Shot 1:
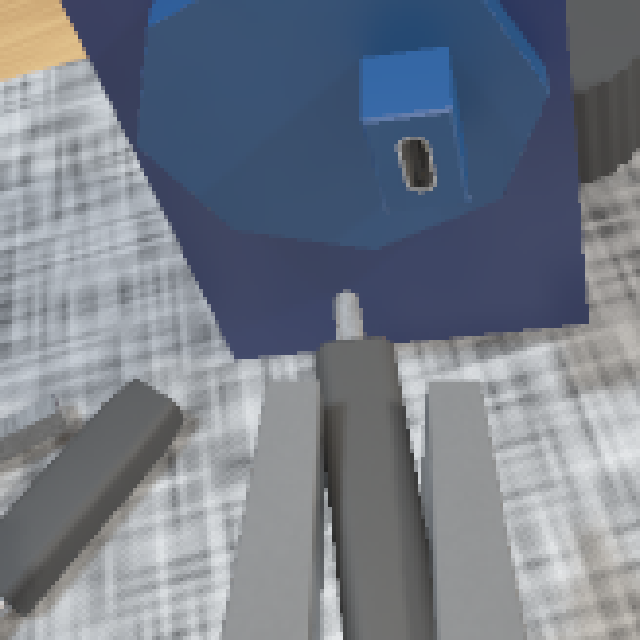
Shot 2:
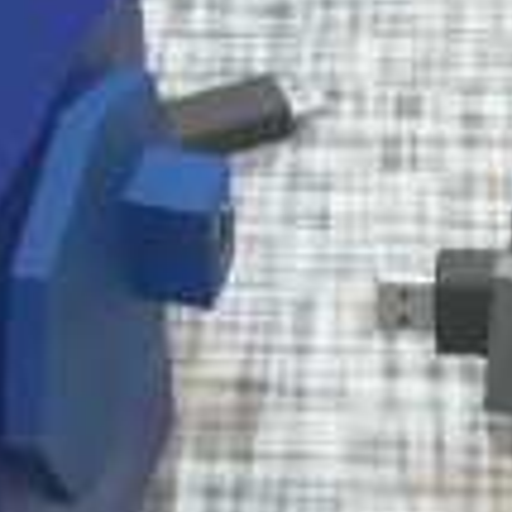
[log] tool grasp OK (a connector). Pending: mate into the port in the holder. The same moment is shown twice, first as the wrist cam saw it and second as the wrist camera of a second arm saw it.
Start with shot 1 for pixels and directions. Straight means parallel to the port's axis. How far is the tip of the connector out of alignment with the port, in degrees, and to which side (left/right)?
7 degrees, left
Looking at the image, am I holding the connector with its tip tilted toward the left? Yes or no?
Yes
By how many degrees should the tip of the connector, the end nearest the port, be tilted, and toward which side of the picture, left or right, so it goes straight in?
7° to the right
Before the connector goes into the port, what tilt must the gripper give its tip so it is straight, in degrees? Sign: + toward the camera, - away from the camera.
+3°
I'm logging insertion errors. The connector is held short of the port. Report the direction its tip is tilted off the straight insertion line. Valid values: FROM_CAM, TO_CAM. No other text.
FROM_CAM
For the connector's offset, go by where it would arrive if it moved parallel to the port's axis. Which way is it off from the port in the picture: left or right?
Left
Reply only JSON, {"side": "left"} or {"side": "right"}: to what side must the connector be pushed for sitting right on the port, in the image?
{"side": "right"}
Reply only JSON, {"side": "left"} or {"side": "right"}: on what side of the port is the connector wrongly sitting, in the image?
{"side": "left"}
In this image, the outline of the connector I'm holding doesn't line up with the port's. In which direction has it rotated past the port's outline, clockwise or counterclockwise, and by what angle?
Clockwise, 10°.
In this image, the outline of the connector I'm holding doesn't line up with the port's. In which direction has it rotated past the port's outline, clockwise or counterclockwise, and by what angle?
Clockwise, 10°.
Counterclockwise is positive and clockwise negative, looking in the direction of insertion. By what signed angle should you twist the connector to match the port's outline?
+10°
